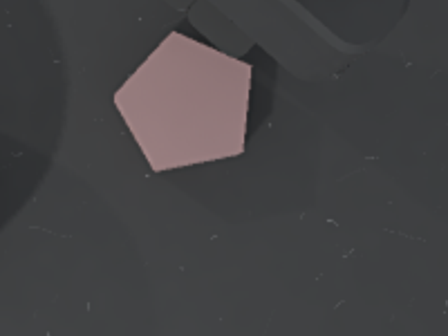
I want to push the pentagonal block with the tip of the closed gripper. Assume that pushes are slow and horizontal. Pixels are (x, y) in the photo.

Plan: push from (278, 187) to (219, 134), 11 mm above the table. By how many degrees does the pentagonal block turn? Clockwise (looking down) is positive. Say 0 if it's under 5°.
0
